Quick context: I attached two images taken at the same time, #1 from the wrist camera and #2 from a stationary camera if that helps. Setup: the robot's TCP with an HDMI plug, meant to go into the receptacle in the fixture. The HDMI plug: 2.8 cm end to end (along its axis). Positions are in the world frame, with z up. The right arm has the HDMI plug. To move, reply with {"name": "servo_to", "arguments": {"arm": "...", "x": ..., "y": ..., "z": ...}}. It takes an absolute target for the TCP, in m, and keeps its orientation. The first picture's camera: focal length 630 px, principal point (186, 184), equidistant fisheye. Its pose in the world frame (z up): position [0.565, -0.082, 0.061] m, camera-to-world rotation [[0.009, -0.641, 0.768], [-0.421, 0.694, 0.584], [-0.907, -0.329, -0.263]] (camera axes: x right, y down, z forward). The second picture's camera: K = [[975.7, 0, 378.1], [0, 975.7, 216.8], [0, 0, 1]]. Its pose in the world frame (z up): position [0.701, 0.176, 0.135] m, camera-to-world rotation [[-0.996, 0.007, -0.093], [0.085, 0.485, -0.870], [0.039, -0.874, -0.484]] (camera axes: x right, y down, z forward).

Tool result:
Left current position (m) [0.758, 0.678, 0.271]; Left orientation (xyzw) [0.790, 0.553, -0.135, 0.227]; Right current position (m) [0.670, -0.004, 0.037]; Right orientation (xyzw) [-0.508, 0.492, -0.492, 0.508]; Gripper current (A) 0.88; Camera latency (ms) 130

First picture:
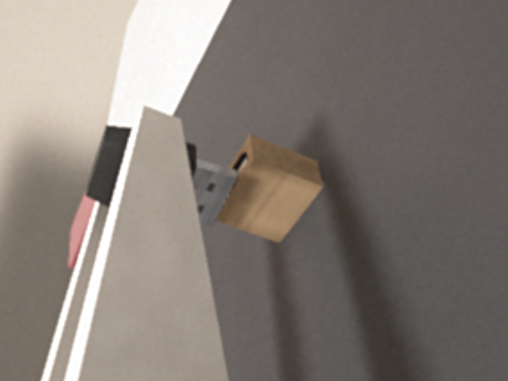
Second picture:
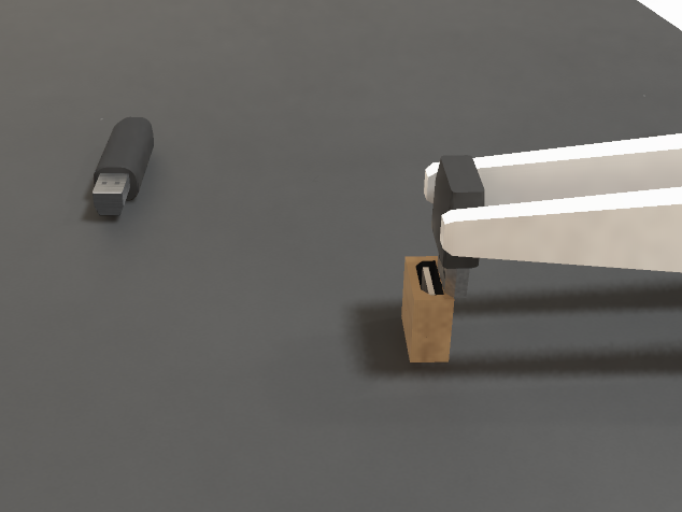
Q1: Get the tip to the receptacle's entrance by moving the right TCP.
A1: {"name": "servo_to", "arguments": {"arm": "right", "x": 0.675, "y": -0.006, "z": 0.036}}
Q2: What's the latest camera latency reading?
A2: 130 ms
